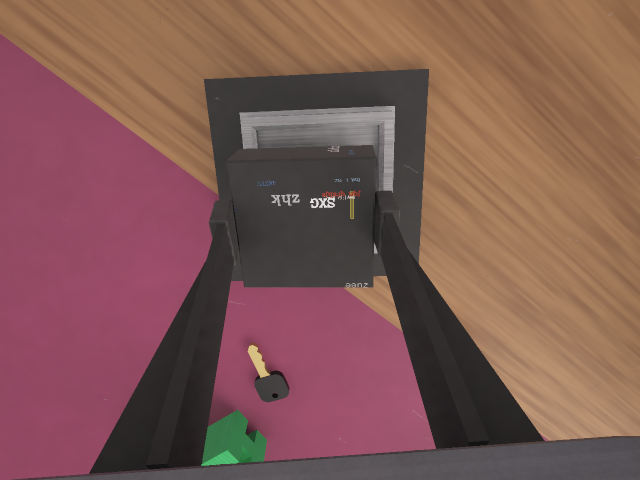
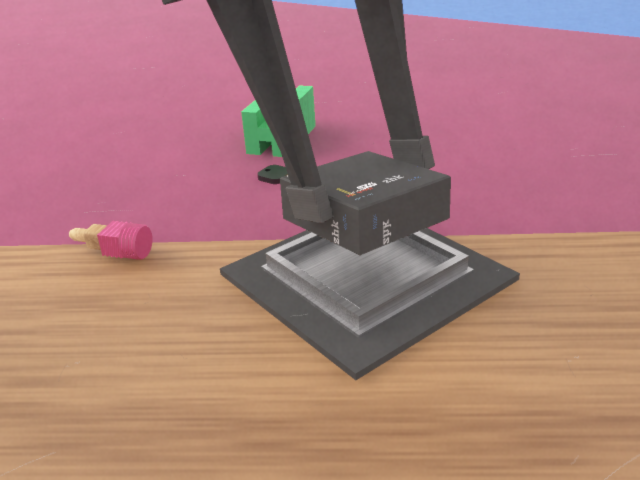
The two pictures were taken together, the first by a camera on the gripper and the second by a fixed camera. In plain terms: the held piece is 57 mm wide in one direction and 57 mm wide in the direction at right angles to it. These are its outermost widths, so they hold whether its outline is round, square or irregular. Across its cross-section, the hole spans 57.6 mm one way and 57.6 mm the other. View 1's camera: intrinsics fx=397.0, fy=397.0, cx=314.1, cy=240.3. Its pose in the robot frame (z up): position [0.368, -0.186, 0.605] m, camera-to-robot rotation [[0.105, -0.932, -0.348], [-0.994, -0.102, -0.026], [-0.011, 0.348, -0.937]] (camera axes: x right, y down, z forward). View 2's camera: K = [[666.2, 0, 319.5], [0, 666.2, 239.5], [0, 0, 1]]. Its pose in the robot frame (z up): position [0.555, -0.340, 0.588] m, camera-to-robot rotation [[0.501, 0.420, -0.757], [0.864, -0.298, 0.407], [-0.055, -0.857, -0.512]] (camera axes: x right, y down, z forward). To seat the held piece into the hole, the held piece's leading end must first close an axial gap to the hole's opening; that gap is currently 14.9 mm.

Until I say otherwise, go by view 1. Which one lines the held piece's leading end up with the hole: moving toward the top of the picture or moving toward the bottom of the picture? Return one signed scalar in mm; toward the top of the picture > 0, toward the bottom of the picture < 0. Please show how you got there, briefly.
Leading end at [308, 209], hole at [319, 189]
Gap along the axis ≈ 14.9 mm
Pushed straight in, it lands at [309, 200]
Its miss has a component of 11.6 px toward the bottom of the picture
Scale that way ≈ 2.0 px/mm
Offset = 11.6 / 2.0 = 5.8 mm
Final answer: 5.8

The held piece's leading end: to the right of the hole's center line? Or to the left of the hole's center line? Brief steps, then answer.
Leading end at [308, 209], hole at [319, 189]
Gap along the axis ≈ 14.9 mm
Pushed straight in, it lands at [309, 200]
Its miss has a component of 10.5 px to the left
Scale that way ≈ 2.04 px/mm
Offset = 10.5 / 2.04 = 5.1 mm
Final answer: left

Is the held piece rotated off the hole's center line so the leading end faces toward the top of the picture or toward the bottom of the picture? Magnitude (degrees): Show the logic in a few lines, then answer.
Leading end at [308, 209]
20 mm back along its center line: [304, 226]
If it were straight, that would be at [307, 222]
The difference has a component of 3.9 px toward the bottom of the picture
At about 2.32 px/mm, that's 3.9 / 2.32 = 1.7 mm
Its tail end leans asin(1.7 / 20) = 5° that way, so its leading end points toward the top of the picture
Final answer: 5 degrees up
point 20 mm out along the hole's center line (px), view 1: [320, 199]
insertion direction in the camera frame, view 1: [0.01, -0.35, 0.94]
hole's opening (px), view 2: [365, 254]
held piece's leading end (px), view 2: [365, 219]
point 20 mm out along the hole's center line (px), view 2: [364, 218]
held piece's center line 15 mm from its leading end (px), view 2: [364, 190]
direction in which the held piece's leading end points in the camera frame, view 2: [0.05, 0.91, 0.42]
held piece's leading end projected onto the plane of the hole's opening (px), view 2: [365, 246]
